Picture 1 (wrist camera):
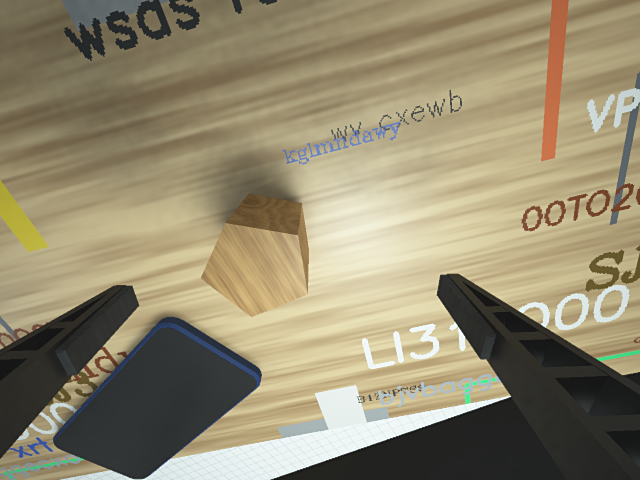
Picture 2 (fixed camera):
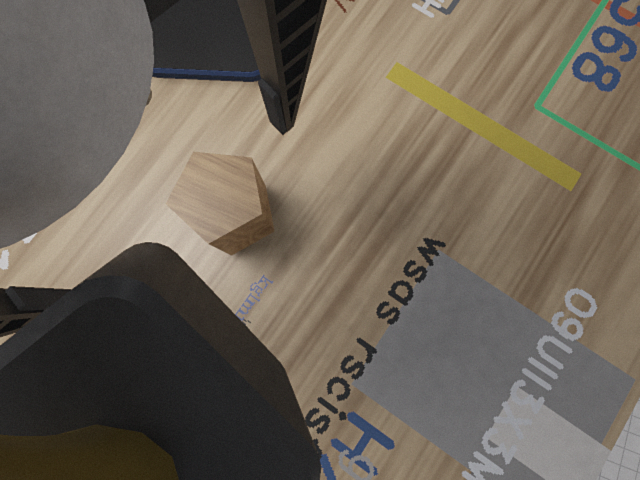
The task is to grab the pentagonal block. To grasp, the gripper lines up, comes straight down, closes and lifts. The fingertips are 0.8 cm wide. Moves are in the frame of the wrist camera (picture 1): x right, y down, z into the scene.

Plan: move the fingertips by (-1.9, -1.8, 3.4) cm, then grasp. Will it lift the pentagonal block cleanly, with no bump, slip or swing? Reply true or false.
true

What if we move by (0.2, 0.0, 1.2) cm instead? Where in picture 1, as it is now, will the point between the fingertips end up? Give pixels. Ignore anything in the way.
(296, 284)

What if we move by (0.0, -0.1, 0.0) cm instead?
(288, 285)

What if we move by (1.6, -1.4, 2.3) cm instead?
(334, 246)

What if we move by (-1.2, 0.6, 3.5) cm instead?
(270, 289)

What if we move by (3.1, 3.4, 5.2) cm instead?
(361, 338)

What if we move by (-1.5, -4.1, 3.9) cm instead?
(264, 185)

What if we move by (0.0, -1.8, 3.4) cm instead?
(296, 235)
